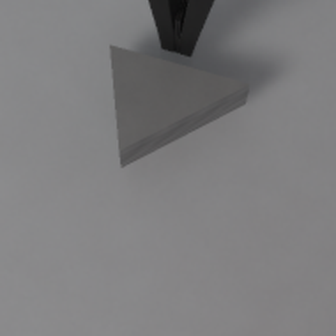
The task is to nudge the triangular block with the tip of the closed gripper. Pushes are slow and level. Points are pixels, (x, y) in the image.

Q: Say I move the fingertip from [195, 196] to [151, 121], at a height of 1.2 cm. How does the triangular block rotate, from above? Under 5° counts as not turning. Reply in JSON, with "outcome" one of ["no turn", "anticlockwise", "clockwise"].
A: {"outcome": "clockwise"}
